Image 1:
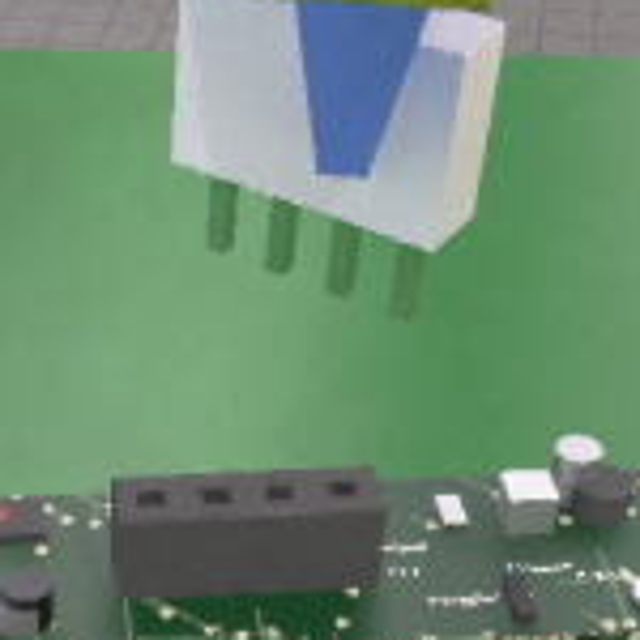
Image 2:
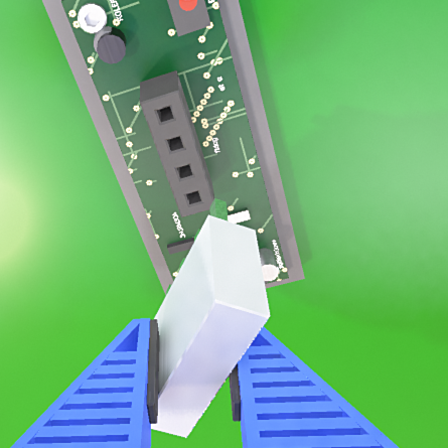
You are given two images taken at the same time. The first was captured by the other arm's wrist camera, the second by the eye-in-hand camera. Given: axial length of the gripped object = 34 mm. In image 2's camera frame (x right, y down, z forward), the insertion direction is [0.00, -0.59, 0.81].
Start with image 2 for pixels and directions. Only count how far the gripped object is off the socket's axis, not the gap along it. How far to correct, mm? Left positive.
1.0 mm
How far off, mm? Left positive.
-1.0 mm
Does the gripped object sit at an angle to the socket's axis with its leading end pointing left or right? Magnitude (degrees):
2° right
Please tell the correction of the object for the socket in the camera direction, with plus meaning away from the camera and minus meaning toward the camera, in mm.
-5.3 mm
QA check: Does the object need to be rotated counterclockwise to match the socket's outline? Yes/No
Yes
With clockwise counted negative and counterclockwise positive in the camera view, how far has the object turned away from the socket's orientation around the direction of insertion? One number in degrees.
-39°
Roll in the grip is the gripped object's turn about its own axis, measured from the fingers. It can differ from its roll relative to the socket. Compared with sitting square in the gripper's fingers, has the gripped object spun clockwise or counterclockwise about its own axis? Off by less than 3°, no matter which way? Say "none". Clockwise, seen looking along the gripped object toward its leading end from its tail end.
Clockwise
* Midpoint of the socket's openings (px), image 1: (247, 491)
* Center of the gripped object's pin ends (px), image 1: (308, 279)
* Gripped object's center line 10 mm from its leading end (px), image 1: (317, 202)
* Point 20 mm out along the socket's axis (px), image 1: (257, 355)
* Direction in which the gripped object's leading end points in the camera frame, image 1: [0.02, 0.71, 0.70]
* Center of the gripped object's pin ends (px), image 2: (194, 249)
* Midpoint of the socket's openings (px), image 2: (180, 158)
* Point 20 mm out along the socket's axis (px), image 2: (184, 203)
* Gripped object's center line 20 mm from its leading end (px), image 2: (197, 317)
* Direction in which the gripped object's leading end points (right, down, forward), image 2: [0.04, -0.61, 0.79]
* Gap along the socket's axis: 29.9 mm
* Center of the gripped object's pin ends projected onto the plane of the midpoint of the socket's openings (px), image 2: (186, 177)
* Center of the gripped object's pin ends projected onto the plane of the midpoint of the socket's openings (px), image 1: (290, 490)
